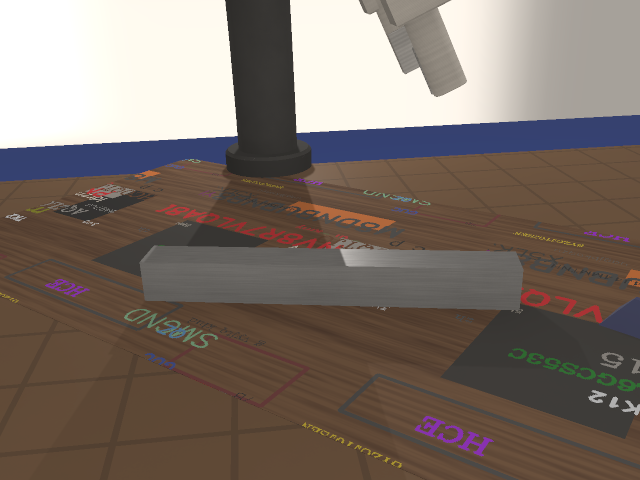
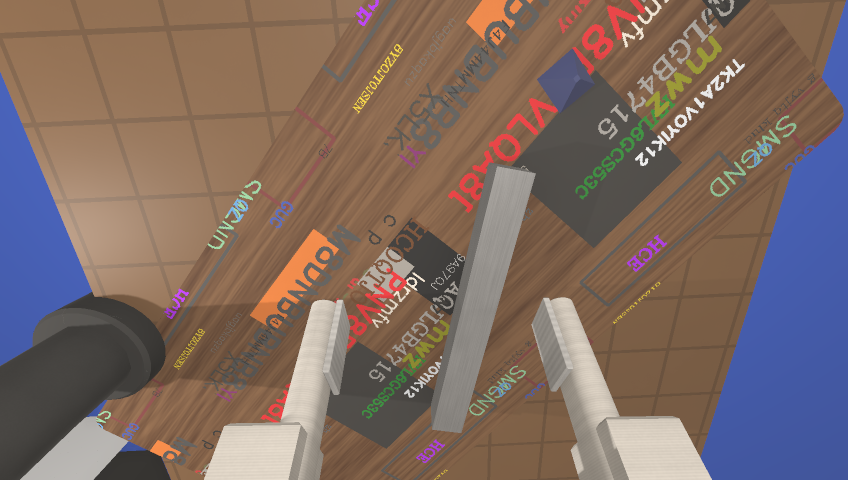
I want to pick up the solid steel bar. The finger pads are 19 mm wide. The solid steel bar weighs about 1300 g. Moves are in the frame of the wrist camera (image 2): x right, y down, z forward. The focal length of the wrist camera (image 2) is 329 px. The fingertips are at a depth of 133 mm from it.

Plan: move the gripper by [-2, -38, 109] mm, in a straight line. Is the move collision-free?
No
